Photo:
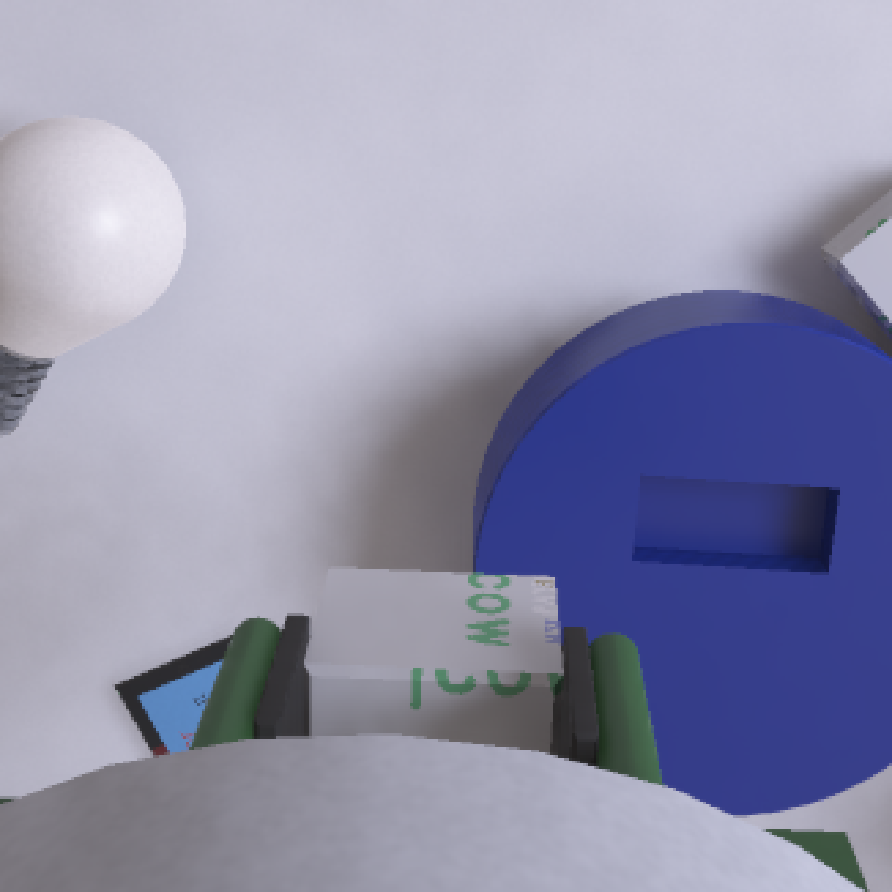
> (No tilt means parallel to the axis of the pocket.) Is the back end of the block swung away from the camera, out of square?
Yes
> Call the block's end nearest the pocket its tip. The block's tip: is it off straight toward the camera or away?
Toward, by 3°.
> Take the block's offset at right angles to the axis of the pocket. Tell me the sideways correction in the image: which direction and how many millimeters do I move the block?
Right, 39 mm
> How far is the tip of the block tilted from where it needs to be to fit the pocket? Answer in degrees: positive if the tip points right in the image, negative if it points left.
+2°
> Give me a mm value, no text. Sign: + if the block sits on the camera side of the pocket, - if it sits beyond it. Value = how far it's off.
13
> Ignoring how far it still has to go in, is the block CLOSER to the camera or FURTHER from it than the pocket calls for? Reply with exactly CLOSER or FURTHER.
CLOSER
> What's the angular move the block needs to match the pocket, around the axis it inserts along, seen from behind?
2 degrees clockwise
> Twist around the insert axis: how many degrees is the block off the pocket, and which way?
2°, counterclockwise
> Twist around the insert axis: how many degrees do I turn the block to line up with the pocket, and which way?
2°, clockwise
